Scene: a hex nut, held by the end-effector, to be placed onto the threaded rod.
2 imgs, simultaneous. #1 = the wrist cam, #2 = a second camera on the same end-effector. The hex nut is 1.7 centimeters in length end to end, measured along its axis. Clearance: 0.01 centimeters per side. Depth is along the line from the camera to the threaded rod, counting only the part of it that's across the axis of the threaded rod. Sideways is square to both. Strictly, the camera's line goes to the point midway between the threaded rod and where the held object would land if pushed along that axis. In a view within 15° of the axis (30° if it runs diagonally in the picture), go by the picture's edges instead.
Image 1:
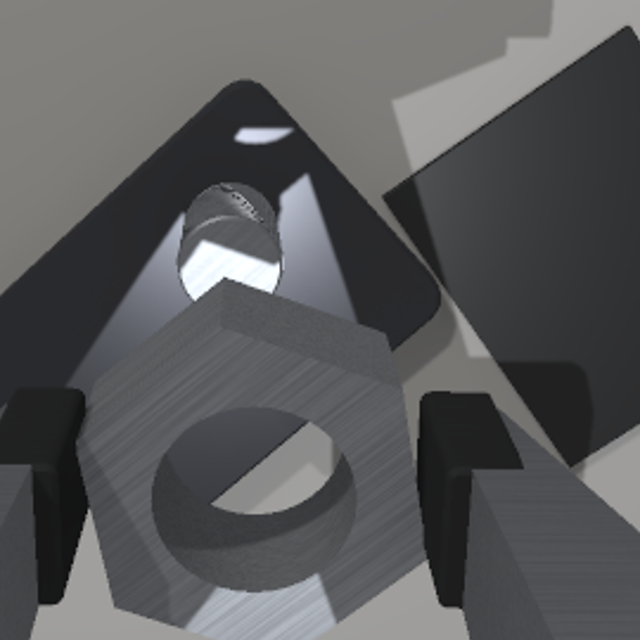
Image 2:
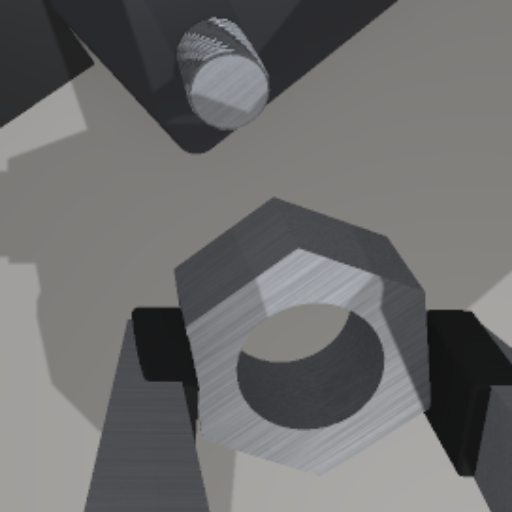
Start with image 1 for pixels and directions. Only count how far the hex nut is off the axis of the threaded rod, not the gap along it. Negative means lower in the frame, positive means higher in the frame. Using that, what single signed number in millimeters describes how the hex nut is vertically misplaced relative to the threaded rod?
+4 mm
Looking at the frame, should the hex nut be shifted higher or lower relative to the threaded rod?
Lower
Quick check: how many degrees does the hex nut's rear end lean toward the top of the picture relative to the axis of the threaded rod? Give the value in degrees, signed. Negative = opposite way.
-1
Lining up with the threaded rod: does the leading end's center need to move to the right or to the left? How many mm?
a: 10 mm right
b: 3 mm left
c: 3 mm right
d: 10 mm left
b
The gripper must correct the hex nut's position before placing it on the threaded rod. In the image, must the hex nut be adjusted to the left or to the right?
To the left
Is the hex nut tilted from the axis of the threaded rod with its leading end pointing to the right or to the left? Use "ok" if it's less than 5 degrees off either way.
ok
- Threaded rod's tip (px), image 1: (230, 267)
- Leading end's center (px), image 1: (254, 433)
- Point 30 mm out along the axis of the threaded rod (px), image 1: (228, 315)
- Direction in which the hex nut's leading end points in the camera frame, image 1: [0.00, -0.32, 0.95]
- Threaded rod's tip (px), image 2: (229, 92)
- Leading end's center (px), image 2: (284, 305)
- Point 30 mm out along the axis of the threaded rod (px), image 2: (248, 137)
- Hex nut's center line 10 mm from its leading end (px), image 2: (299, 340)
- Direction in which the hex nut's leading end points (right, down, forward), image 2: [0.00, -0.35, 0.94]
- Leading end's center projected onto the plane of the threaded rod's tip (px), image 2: (214, 109)
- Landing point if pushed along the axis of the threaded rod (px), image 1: (247, 244)
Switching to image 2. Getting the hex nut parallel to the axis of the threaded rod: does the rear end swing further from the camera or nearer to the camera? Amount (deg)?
1 degree further
